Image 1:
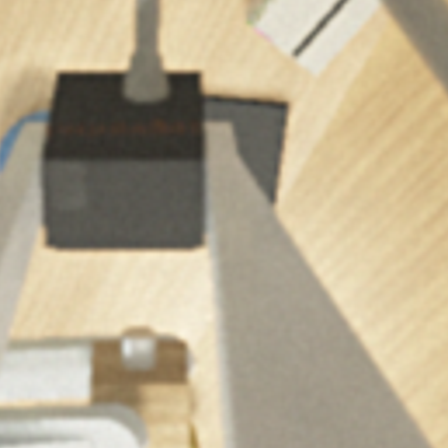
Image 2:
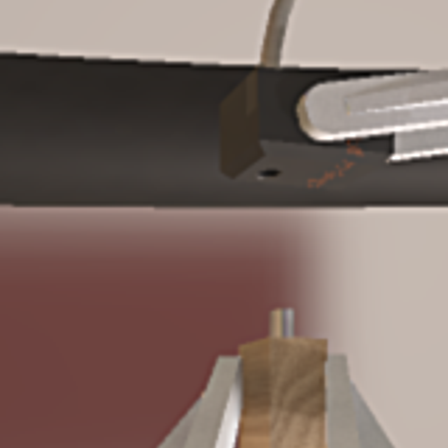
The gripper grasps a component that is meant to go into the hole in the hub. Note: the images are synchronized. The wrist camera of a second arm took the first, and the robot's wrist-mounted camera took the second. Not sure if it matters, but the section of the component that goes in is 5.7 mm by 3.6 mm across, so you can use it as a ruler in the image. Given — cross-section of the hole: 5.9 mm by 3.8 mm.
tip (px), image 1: (139, 332)
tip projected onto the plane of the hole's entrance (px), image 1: (137, 190)
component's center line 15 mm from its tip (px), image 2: (282, 393)
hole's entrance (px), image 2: (269, 174)

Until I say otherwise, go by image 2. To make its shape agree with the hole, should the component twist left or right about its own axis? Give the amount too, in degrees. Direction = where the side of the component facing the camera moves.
0°

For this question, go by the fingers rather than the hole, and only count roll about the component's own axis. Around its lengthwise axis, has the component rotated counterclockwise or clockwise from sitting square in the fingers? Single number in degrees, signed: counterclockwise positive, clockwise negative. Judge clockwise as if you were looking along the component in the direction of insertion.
-24
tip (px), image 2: (281, 311)
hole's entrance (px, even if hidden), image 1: (147, 184)
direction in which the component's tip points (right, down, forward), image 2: [-0.02, -0.98, 0.21]
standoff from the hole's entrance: 26.5 mm

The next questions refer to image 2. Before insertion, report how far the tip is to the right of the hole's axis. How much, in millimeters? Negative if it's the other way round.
+2.1

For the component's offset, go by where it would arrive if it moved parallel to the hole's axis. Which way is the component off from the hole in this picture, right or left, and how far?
Right, 2.1 mm
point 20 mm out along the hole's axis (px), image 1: (148, 292)
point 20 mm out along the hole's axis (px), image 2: (270, 277)
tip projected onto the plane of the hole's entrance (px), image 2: (280, 172)
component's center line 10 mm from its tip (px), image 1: (139, 382)

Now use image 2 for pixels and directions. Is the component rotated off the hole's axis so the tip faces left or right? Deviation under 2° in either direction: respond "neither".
neither
